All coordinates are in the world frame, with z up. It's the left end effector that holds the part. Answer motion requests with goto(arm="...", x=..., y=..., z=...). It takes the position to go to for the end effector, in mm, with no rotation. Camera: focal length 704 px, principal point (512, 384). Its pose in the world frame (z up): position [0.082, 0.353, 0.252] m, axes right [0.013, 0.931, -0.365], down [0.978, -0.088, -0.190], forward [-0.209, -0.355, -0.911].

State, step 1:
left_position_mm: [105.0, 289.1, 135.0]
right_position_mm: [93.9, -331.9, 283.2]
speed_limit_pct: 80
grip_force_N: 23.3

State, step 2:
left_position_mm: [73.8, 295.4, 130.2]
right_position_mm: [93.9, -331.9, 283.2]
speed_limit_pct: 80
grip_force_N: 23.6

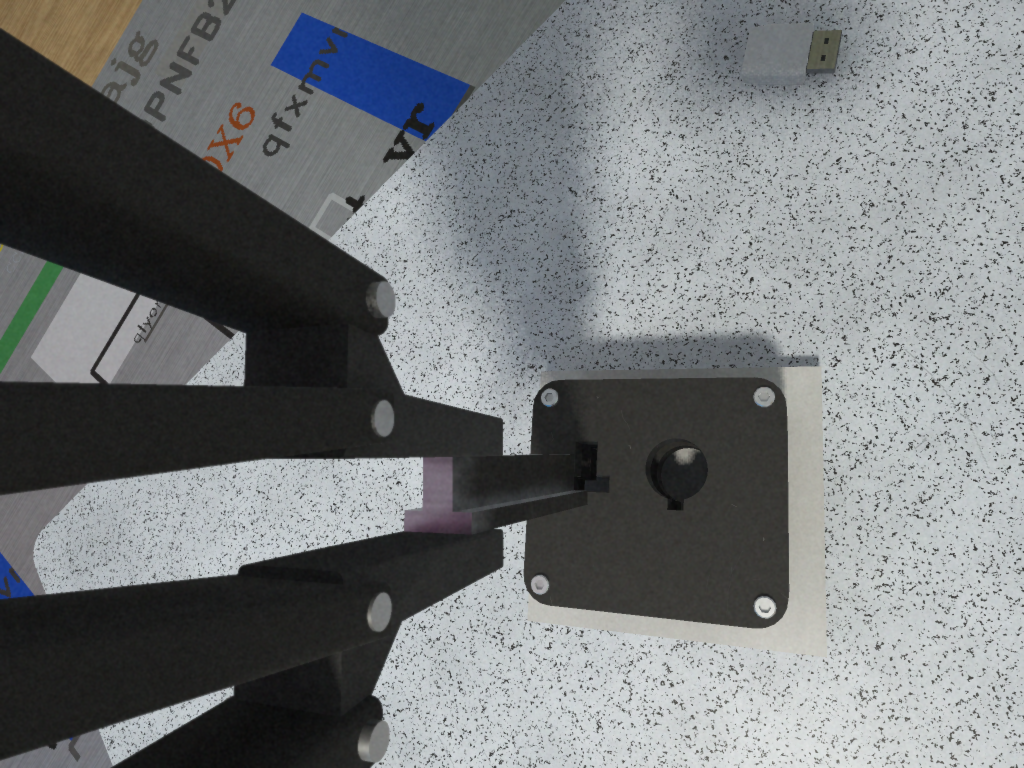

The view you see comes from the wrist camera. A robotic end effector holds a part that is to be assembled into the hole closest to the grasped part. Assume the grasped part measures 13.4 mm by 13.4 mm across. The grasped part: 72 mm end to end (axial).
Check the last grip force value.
23.6 N
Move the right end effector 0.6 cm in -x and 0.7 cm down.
goto(arm="right", x=87.9, y=-331.9, z=276.2)
